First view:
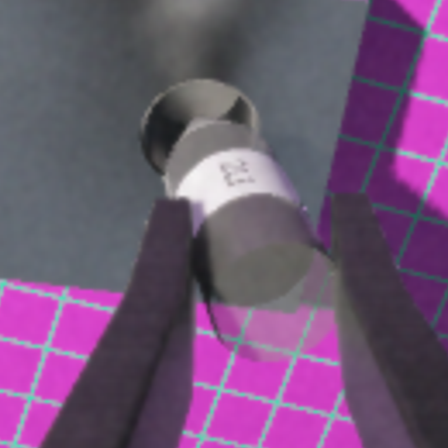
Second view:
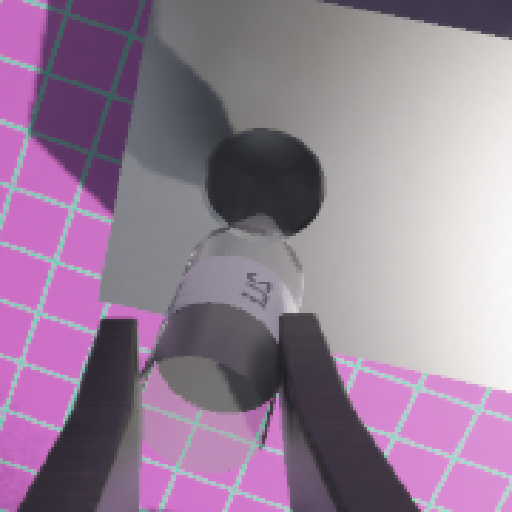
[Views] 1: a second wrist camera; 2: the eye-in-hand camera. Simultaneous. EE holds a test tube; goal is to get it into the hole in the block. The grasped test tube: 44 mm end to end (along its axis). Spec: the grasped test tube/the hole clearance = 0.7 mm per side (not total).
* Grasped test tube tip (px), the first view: x=200, y=128
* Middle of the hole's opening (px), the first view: x=200, y=134
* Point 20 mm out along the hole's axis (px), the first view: x=210, y=205
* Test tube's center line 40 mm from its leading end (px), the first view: x=268, y=284
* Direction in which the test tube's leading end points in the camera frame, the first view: [-0.17, -0.30, 0.94]
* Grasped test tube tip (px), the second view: x=262, y=226
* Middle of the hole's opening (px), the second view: x=262, y=185
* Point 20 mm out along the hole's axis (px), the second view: x=257, y=254
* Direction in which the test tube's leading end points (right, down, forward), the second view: [0.26, -0.35, 0.90]
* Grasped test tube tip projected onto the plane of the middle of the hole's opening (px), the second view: x=263, y=209
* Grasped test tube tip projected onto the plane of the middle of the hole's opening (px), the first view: x=198, y=111
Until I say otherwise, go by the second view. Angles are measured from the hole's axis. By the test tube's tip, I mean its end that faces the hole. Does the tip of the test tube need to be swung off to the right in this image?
No.
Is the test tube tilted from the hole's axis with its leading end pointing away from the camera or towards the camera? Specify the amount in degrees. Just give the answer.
Towards, 1.2°
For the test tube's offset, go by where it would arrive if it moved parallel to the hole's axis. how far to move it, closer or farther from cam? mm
closer, 4 mm
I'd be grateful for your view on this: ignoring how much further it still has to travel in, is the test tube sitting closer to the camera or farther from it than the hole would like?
farther
